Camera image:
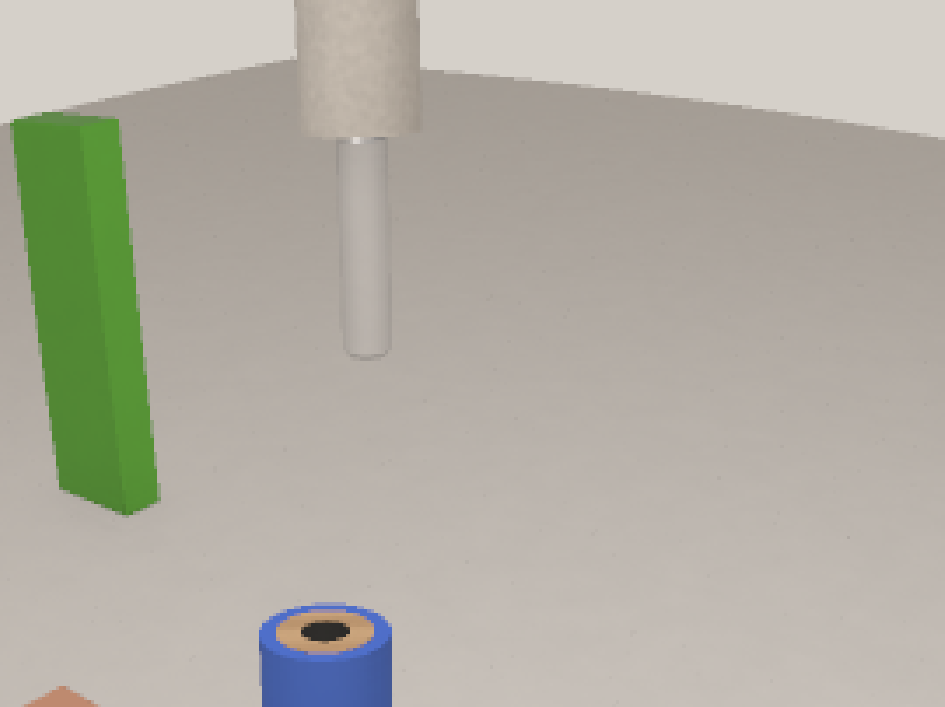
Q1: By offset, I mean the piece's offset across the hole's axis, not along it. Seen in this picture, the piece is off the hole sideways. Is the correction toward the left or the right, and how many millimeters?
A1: Toward the left, 4 mm

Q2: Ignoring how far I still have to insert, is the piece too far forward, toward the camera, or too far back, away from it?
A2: It's too far forward.

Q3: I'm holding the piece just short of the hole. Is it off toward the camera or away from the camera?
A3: It's off toward the camera.
